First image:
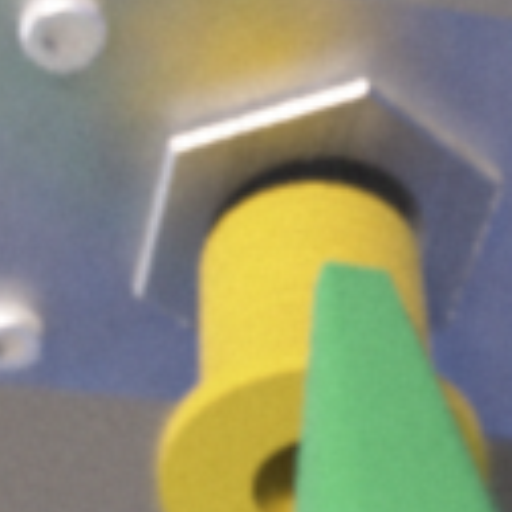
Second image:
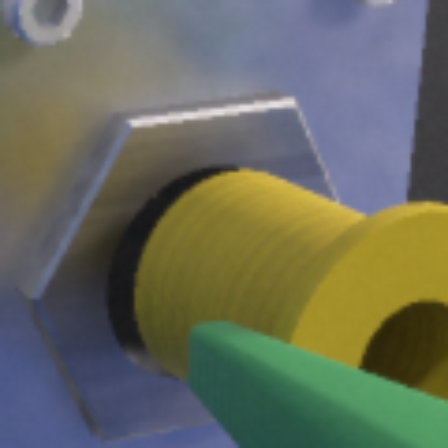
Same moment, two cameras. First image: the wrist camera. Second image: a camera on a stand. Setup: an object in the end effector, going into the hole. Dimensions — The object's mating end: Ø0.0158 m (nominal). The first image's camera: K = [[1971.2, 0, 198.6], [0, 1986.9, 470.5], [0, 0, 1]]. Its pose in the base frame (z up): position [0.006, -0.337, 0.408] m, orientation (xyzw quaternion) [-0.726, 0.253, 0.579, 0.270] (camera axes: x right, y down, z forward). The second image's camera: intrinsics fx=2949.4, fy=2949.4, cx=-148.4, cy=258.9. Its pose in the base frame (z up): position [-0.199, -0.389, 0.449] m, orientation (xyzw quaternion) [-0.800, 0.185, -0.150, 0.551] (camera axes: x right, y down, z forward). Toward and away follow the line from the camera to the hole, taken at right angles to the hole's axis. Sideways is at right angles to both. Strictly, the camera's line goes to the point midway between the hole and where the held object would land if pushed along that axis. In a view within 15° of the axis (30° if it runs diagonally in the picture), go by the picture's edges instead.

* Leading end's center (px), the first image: [310, 272]
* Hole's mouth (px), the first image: [316, 244]
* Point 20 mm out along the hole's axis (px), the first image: [344, 441]
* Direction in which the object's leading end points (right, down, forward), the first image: [0.00, -0.72, 0.69]
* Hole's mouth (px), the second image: [202, 273]
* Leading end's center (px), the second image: [228, 278]
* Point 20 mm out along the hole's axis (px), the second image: [371, 372]
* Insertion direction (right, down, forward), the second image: [-0.46, -0.32, 0.83]
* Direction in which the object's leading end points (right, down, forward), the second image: [-0.46, -0.27, 0.84]
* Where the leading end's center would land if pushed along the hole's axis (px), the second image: [203, 263]
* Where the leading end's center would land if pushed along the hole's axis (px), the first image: [306, 243]

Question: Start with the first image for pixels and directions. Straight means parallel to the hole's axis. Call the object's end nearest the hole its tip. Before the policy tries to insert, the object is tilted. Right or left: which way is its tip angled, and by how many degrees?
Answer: Right, 3.0 degrees

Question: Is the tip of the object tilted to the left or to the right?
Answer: The tip is tilted to the right.

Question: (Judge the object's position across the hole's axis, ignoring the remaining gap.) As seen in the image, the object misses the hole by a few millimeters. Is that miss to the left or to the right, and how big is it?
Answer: To the left, 0.7 mm

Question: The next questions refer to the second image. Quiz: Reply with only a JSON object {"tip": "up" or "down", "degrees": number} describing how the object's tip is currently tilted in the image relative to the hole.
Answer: {"tip": "down", "degrees": 2.7}

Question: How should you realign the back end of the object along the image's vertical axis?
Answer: Tilt it down

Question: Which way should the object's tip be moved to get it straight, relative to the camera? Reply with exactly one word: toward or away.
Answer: toward

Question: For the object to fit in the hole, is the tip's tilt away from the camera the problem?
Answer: Yes
